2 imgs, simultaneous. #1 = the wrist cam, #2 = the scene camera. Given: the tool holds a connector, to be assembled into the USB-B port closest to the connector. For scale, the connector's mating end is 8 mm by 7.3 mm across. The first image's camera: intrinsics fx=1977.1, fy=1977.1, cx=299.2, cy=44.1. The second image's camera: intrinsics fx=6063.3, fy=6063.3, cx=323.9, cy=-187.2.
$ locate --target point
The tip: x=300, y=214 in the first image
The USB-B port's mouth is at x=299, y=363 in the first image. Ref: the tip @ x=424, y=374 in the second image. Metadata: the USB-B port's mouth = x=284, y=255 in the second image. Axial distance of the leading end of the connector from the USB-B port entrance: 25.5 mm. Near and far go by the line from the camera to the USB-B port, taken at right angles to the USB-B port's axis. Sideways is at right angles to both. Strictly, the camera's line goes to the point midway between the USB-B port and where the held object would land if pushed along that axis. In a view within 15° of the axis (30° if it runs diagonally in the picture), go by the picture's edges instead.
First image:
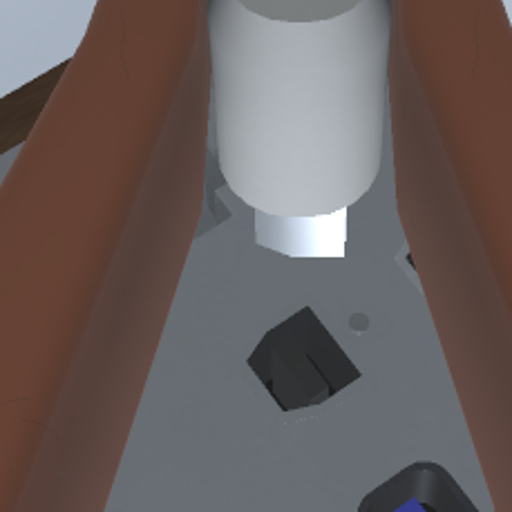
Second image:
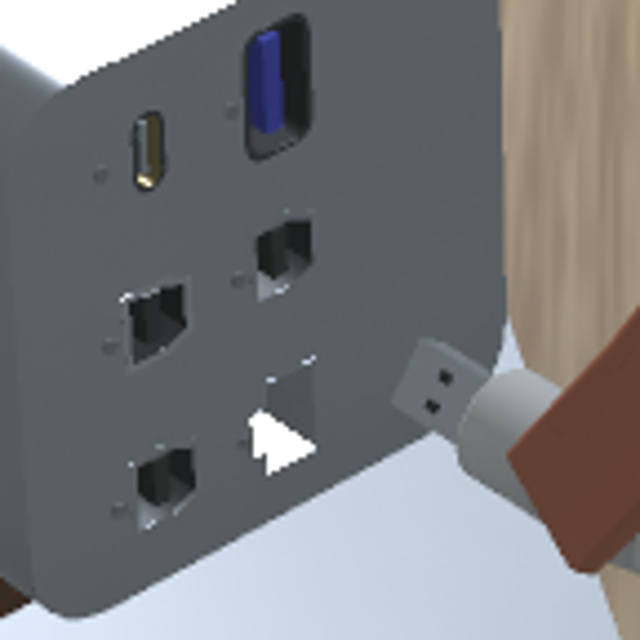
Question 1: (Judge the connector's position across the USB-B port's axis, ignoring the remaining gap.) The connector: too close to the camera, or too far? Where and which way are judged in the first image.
Too far

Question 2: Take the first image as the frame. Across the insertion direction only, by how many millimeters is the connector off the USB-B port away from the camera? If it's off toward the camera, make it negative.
+3 mm

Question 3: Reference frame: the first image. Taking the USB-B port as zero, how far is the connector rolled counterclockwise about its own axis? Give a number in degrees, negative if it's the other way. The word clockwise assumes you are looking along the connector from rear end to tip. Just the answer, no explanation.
-35.3

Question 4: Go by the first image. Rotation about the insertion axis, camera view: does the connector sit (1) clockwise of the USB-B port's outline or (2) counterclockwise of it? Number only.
1
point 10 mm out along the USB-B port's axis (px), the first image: x=299, y=320
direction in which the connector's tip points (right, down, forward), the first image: [0.00, 0.52, 0.85]
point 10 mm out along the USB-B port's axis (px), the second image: x=342, y=292
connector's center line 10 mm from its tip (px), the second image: x=486, y=413
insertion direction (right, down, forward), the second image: [-0.66, -0.36, 0.66]
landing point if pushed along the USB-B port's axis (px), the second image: x=273, y=278
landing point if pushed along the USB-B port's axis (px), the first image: x=300, y=335
